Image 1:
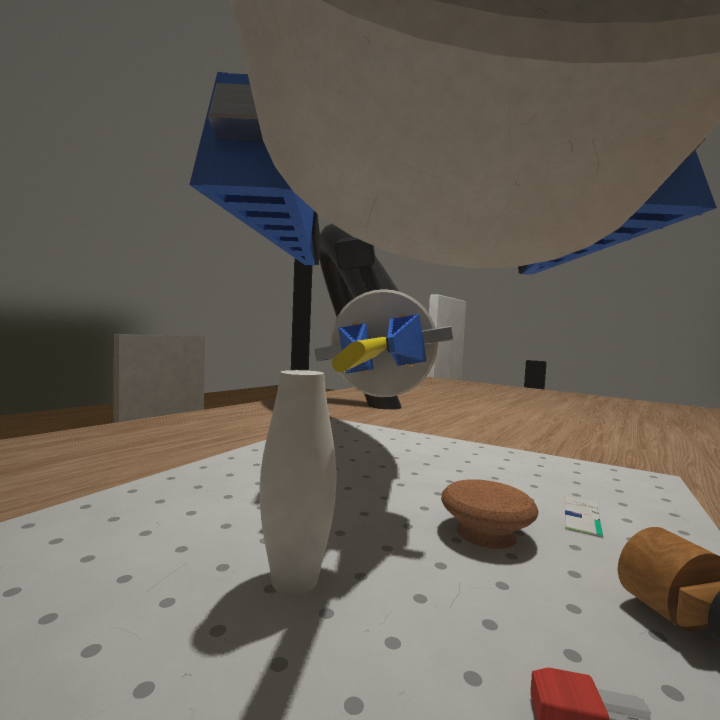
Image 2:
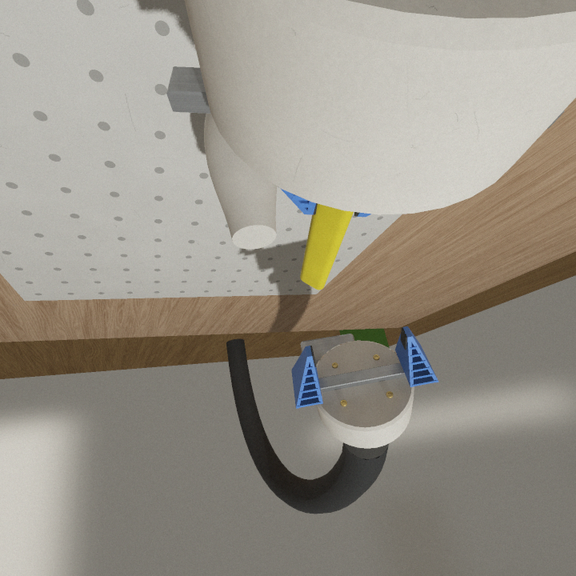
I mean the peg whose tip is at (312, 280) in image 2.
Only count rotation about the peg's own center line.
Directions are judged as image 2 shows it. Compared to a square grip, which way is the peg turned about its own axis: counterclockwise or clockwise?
clockwise
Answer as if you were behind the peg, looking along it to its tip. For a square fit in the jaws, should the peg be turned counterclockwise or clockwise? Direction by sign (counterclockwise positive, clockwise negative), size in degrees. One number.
30
